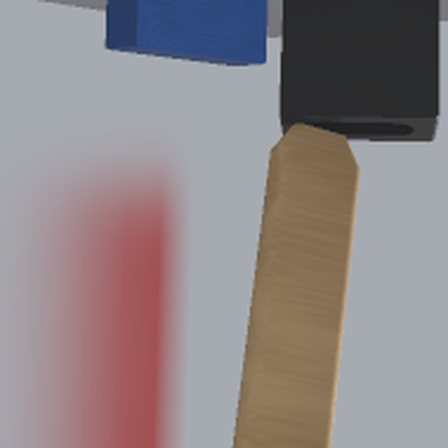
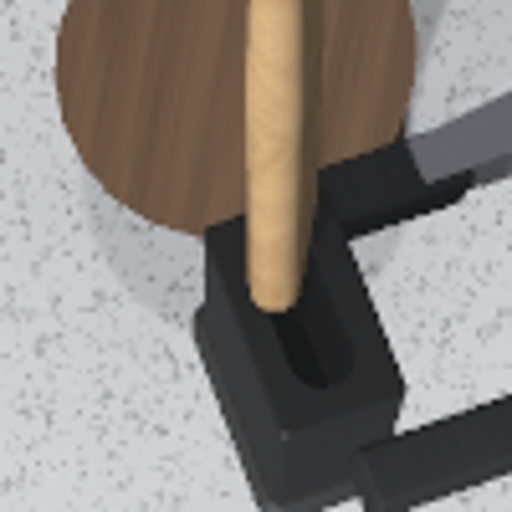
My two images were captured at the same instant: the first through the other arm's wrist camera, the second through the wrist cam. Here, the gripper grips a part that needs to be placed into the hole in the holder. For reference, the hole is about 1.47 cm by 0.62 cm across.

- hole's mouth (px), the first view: (358, 129)
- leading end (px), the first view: (319, 131)
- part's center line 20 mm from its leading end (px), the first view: (301, 280)
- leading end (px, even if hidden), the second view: (283, 255)
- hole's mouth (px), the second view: (304, 310)
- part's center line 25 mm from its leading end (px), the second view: (284, 158)
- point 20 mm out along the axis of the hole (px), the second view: (310, 257)
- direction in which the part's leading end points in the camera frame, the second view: [0.05, 0.33, 0.94]
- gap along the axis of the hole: 0.5 mm
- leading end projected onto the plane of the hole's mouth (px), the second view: (283, 256)
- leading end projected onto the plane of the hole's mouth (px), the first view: (319, 128)
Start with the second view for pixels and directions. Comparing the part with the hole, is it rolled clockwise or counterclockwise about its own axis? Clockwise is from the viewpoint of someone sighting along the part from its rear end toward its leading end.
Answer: clockwise
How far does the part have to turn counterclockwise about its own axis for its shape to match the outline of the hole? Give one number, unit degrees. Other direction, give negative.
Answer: +31
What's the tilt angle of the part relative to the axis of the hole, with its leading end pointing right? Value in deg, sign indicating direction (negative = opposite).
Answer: +1
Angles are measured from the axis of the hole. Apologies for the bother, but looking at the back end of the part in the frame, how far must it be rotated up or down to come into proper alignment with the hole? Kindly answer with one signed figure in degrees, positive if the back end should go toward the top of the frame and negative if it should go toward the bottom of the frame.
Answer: -5°
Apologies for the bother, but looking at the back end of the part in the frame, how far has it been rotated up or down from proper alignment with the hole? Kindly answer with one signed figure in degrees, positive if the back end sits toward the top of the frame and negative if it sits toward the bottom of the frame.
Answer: +5°
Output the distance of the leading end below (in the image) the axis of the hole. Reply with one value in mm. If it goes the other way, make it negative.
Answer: -4.9
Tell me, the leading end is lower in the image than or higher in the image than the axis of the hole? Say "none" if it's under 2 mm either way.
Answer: higher
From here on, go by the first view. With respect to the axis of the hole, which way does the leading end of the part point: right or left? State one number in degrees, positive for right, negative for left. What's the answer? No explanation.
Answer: +5
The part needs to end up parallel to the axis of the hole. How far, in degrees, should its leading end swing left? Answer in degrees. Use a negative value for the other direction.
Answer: +5
